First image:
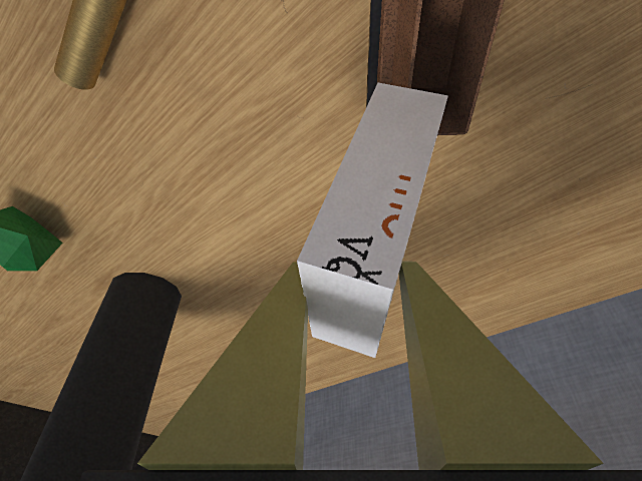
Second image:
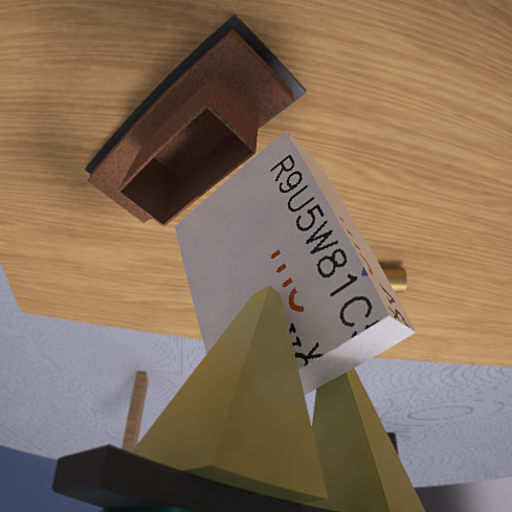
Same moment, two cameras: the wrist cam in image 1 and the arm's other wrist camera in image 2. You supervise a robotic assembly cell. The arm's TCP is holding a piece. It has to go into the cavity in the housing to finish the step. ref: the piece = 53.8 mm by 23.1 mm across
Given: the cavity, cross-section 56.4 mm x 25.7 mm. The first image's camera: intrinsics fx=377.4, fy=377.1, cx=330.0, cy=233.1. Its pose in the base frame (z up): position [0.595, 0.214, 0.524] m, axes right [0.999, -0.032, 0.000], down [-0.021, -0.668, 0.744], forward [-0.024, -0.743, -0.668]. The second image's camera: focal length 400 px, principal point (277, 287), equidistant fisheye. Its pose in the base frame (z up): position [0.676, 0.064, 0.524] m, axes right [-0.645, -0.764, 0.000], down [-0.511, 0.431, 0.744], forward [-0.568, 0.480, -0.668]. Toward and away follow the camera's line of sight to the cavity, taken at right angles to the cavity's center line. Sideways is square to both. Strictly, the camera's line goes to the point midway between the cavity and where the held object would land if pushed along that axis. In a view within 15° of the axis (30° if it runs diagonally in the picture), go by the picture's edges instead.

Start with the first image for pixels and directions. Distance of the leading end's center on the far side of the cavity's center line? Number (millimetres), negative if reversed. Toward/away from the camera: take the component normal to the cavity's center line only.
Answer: 13.4
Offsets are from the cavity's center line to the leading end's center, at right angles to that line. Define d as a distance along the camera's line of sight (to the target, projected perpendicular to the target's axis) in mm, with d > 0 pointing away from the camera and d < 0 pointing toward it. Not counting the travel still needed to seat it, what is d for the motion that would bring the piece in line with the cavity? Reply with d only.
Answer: -13.4
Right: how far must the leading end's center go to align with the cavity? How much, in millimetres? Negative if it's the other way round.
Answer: 24.7
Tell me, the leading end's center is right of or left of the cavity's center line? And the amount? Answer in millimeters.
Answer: Left, 24.7 mm
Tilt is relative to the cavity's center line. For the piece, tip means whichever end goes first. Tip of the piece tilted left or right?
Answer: Right
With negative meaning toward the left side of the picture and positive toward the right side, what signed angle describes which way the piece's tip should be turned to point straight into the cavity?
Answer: -21°
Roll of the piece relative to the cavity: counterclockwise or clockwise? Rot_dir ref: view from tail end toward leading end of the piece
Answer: Clockwise
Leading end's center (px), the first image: (401, 149)
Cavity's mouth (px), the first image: (448, 68)
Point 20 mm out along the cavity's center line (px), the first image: (460, 94)
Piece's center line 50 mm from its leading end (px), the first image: (364, 256)
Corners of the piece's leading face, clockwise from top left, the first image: (378, 82), (448, 95), (419, 200), (368, 188)
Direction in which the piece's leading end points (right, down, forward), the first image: [0.33, -0.79, 0.52]
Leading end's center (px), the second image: (246, 194)
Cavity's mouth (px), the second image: (181, 171)
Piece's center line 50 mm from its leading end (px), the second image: (293, 308)
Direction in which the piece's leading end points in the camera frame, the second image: [-0.32, -0.81, 0.50]
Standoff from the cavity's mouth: 19.3 mm
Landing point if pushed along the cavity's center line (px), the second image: (249, 167)
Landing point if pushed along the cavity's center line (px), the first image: (395, 122)
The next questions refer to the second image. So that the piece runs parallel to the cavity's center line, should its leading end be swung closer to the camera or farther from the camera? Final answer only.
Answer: Farther
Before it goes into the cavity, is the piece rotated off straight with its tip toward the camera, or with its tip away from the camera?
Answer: It's rotated with its tip toward the camera.
